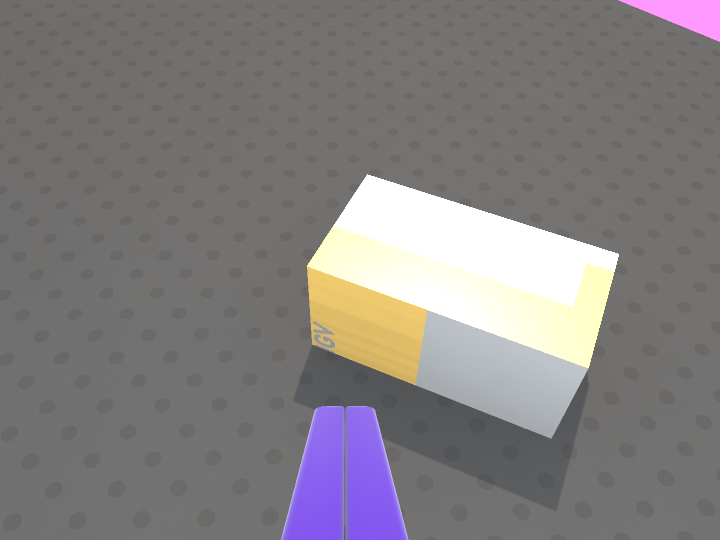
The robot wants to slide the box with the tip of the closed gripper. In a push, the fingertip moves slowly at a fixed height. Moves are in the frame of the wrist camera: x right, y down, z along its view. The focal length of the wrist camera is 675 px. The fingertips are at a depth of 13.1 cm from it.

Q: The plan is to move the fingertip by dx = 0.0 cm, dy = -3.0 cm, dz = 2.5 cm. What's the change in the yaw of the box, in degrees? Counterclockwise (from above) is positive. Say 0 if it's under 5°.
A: -20

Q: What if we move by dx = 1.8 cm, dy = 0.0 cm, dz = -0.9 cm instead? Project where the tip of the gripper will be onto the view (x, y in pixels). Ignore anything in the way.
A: [441, 426]

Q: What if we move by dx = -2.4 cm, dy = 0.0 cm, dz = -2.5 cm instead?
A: [188, 451]

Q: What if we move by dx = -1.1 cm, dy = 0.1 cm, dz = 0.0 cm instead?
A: [287, 420]

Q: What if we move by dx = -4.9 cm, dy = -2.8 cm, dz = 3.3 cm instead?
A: [145, 271]

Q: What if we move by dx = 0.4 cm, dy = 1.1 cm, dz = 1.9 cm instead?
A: [365, 445]
